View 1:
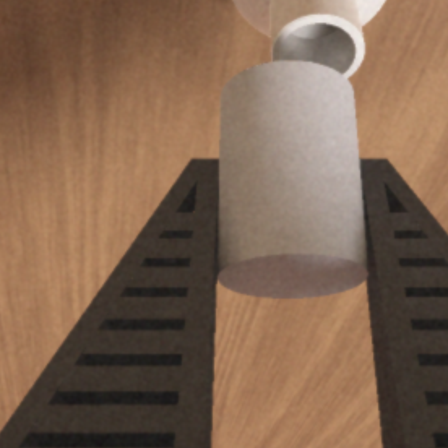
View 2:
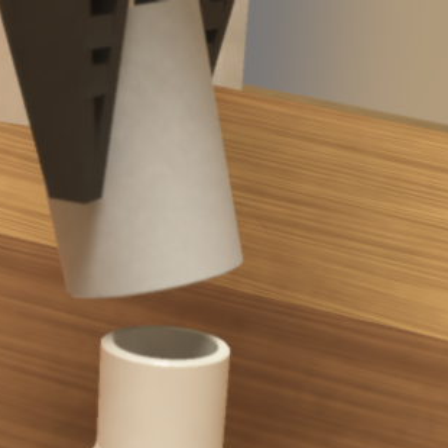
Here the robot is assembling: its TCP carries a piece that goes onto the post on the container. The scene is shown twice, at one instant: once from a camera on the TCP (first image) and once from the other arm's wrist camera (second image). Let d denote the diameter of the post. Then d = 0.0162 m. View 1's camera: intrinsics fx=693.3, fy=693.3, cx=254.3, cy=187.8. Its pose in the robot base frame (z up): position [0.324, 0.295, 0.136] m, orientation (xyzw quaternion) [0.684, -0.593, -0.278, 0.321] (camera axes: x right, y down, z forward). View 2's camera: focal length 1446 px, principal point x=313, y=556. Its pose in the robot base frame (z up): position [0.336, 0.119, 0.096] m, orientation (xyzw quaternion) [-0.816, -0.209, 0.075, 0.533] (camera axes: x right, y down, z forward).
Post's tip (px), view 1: x=317, y=54
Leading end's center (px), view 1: x=286, y=98
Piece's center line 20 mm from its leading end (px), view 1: x=290, y=206
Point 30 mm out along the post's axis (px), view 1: x=329, y=188
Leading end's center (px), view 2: x=155, y=277
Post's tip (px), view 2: x=166, y=343
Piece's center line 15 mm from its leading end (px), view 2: x=132, y=156
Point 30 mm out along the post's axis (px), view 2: x=180, y=95
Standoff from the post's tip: 6.6 mm
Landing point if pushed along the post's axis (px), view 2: x=152, y=327
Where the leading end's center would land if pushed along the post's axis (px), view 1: x=285, y=72
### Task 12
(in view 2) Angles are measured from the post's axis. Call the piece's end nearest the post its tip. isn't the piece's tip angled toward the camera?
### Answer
yes
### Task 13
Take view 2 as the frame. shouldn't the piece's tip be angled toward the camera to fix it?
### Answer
no
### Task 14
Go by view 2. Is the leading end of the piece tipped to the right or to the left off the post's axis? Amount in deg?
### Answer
14° right
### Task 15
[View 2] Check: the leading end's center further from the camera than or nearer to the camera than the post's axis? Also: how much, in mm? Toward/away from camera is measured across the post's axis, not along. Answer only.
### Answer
6.4 mm further
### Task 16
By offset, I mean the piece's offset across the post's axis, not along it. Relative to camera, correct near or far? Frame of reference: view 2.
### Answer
Near
